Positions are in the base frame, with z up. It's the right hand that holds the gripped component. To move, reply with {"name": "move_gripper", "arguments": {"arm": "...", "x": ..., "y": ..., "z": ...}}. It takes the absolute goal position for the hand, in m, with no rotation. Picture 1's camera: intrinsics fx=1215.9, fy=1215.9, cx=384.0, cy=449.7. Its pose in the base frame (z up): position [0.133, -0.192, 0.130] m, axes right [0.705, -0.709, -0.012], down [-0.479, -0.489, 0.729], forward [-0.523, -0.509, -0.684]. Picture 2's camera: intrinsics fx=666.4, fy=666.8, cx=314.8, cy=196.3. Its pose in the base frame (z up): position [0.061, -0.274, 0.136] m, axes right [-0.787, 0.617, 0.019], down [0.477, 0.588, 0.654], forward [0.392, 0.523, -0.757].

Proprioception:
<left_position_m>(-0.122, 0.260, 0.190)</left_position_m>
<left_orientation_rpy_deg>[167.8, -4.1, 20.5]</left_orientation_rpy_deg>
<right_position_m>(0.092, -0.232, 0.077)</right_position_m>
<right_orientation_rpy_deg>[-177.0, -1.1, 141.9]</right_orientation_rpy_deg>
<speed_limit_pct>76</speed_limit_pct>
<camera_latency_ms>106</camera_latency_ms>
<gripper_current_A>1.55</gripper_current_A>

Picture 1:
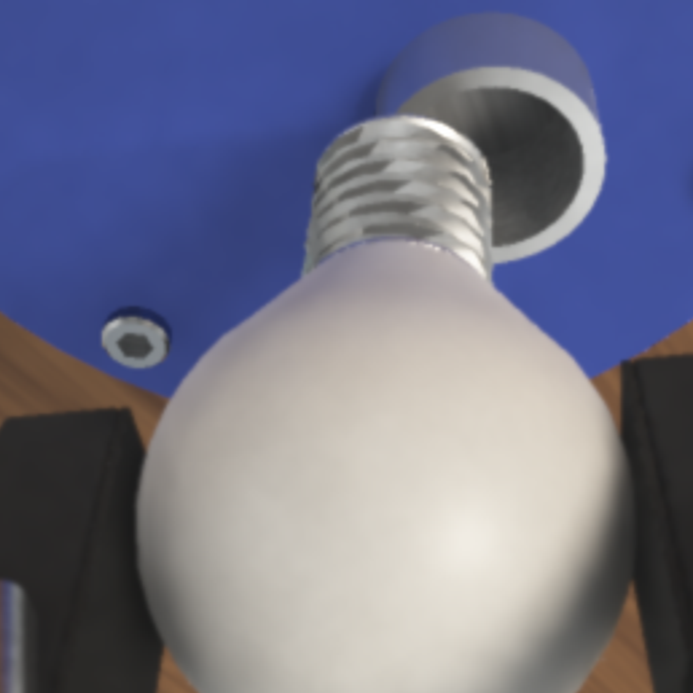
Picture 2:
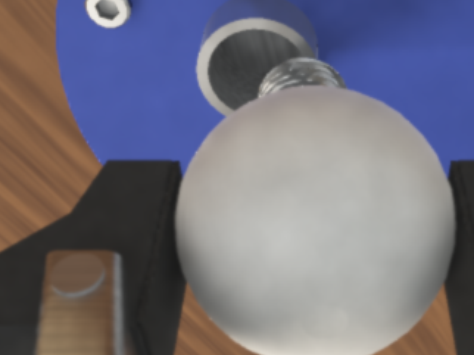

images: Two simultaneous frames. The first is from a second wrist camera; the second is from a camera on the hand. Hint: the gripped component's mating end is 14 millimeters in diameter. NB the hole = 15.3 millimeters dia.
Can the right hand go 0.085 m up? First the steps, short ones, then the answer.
Now at (0.092, -0.232, 0.077)
Move by (0.000, 0.000, 0.085)
x: 0.092 + 0.000 = 0.092
y: -0.232 + 0.000 = -0.232
z: 0.077 + 0.085 = 0.162
Answer: {"name": "move_gripper", "arguments": {"arm": "right", "x": 0.092, "y": -0.232, "z": 0.162}}

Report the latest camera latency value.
106 ms

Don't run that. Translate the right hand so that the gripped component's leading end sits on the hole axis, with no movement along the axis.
{"name": "move_gripper", "arguments": {"arm": "right", "x": 0.096, "y": -0.238, "z": 0.077}}
